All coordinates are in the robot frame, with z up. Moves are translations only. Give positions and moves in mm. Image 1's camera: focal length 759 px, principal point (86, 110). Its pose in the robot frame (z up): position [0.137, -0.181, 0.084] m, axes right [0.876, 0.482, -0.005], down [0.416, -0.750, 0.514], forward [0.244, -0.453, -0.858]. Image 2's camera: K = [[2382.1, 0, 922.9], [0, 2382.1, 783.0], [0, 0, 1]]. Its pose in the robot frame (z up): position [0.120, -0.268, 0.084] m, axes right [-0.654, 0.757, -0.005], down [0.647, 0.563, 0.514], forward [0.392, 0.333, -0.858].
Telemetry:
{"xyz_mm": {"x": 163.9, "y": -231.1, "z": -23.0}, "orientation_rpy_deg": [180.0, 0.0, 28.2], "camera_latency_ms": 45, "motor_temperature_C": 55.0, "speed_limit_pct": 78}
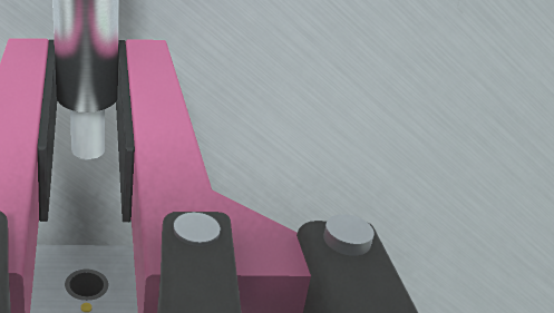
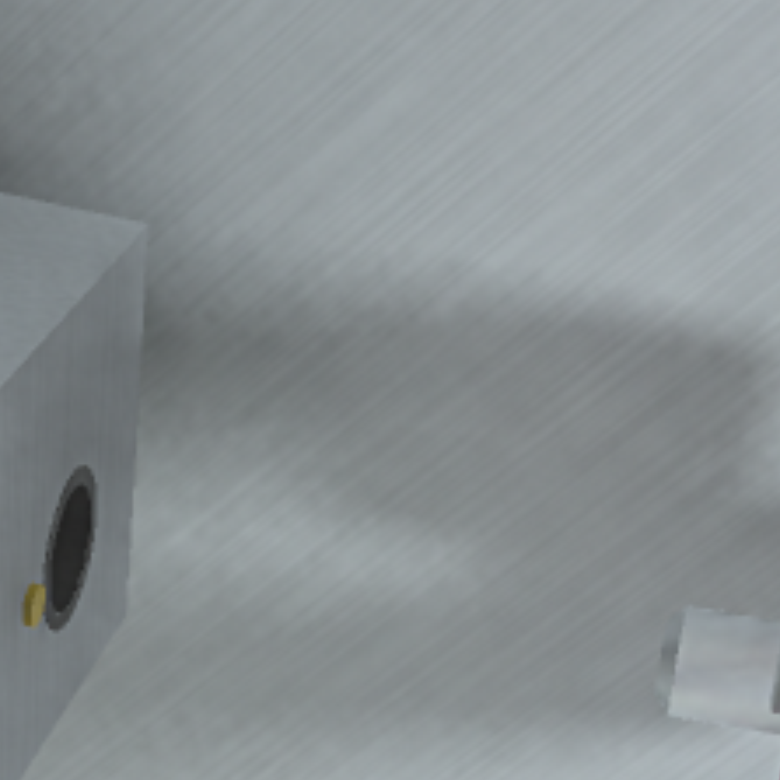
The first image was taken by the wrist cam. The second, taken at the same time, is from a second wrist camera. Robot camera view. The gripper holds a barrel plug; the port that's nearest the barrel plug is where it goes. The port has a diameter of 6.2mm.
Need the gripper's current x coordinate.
163.9 mm
